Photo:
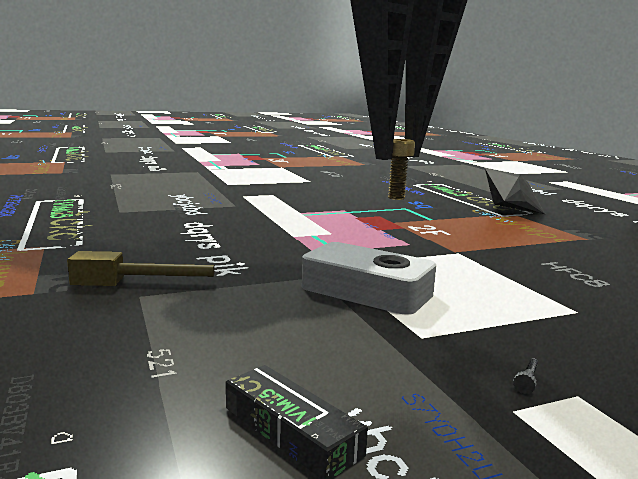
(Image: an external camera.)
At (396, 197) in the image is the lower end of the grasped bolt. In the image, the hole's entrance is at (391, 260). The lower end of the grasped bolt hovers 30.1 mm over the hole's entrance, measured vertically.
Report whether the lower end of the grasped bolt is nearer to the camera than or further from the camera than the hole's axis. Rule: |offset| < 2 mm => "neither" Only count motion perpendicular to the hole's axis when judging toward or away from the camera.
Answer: neither
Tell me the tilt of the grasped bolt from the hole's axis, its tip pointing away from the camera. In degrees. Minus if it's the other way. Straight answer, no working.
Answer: 0
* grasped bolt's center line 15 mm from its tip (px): (398, 164)
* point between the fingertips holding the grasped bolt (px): (397, 157)
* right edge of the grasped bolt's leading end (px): (404, 198)
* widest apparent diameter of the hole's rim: 19 px
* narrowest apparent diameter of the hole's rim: 6 px
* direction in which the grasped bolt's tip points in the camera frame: [-0.04, 0.96, 0.29]
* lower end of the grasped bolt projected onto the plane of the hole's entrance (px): (391, 260)
